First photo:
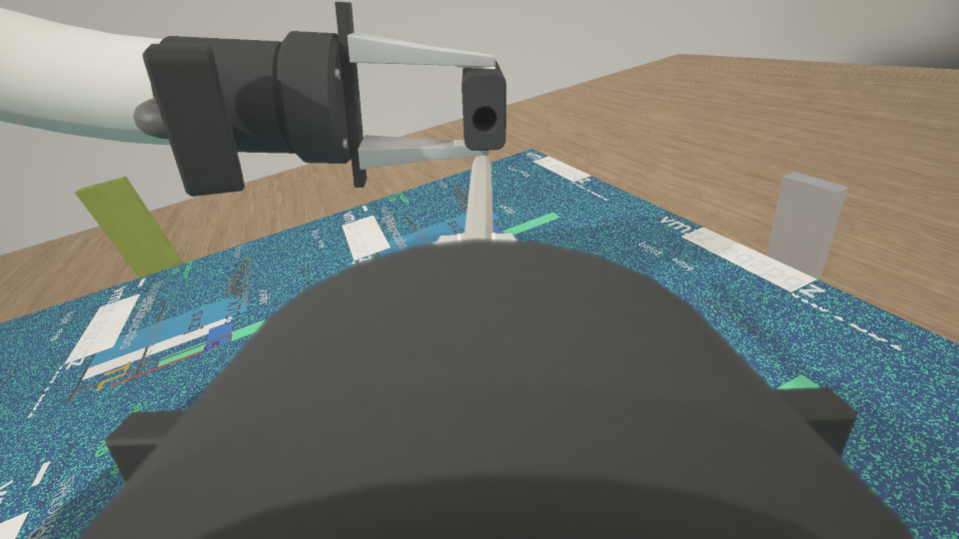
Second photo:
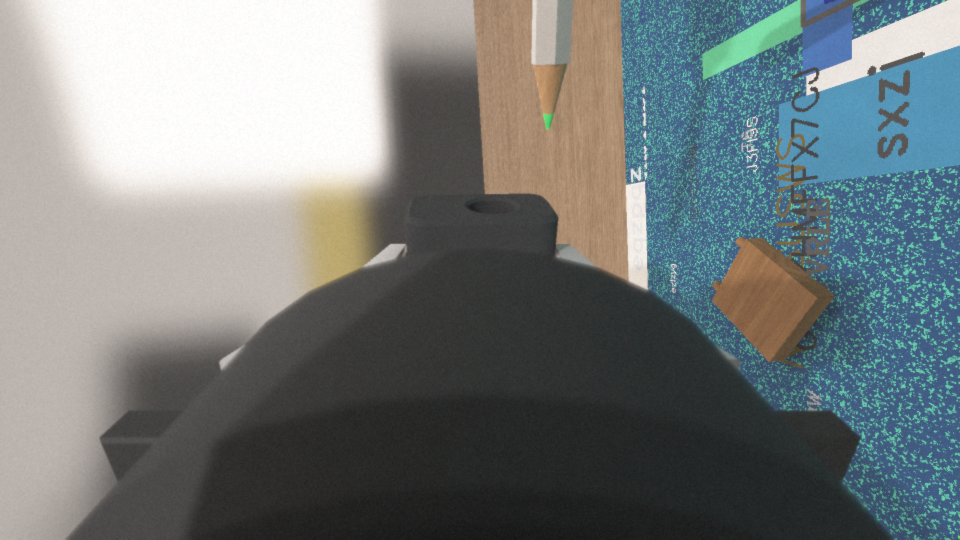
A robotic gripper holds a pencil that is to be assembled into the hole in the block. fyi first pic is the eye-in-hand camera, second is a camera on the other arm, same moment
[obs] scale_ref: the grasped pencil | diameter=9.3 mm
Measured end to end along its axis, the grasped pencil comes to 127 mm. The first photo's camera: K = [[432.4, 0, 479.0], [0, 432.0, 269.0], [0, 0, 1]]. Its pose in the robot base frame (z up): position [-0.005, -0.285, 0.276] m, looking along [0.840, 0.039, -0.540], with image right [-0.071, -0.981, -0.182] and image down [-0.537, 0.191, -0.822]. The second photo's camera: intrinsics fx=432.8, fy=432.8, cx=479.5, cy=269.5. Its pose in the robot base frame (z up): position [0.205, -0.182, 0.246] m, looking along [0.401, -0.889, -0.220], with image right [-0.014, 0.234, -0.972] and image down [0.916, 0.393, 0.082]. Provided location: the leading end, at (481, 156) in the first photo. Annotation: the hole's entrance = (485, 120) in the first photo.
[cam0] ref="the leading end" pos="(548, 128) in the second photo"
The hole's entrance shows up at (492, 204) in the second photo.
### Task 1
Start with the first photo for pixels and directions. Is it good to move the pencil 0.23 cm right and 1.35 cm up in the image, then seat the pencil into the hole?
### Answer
No. Tilt the pencil's rear end 2 degrees right and 3 degrees down in the image, pivoting on its leading end. Then make that move, and slide it straight in.
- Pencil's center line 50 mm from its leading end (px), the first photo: (480, 187)
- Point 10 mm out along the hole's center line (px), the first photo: (485, 124)
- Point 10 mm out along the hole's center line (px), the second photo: (492, 168)
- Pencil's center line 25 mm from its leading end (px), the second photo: (552, 13)
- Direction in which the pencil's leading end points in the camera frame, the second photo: [0.04, 0.88, 0.48]
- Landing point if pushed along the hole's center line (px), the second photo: (542, 206)
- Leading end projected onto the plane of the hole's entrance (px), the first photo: (480, 145)
